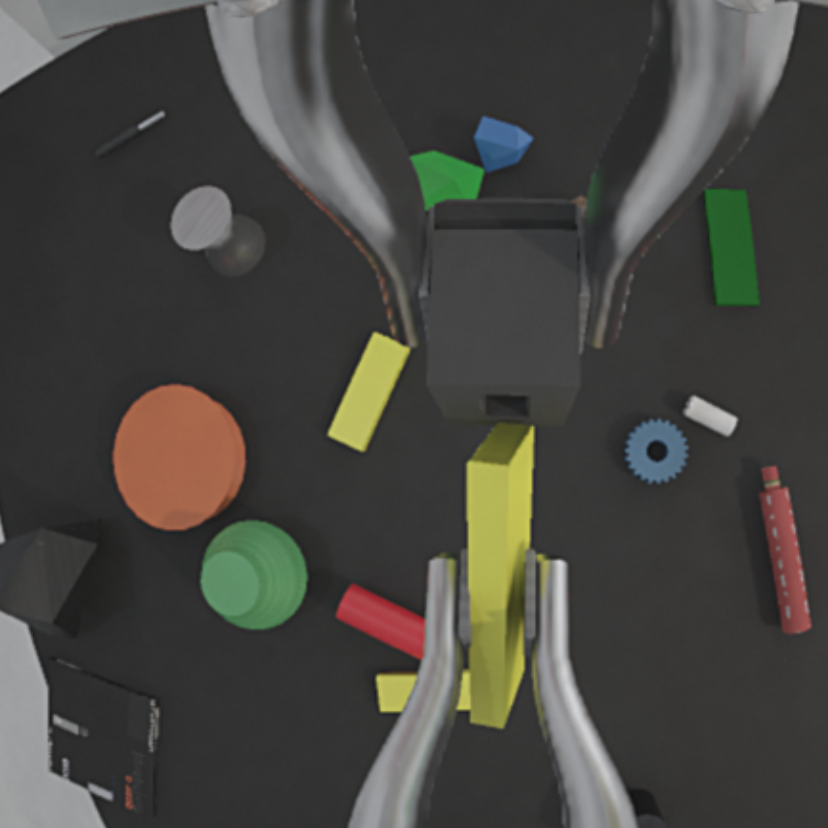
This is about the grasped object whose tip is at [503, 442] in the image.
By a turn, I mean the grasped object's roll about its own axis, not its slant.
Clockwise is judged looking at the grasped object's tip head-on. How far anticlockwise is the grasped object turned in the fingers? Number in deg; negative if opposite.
-12.6
